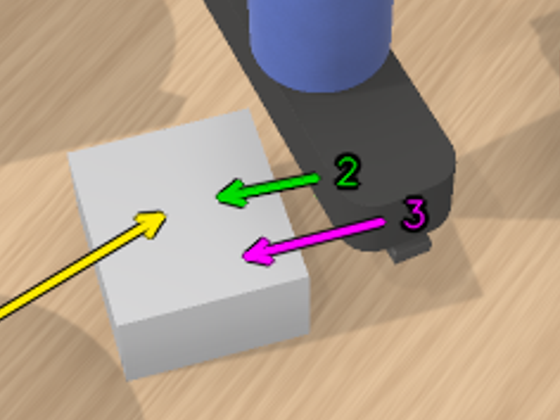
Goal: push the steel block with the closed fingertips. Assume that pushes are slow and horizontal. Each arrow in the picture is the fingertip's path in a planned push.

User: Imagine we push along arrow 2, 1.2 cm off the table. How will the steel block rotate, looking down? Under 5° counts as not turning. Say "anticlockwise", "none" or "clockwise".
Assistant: anticlockwise
